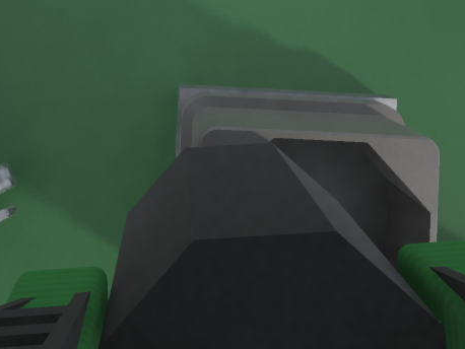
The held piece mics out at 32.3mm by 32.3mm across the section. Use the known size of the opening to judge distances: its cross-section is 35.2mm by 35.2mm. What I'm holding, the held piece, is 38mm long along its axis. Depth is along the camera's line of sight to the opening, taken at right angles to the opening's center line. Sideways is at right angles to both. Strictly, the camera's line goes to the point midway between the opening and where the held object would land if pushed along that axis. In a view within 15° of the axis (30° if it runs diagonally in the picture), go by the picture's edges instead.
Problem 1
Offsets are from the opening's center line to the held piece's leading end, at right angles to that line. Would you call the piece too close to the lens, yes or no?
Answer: Yes
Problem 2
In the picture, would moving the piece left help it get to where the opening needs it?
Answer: No
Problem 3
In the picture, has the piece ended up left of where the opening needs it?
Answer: Yes
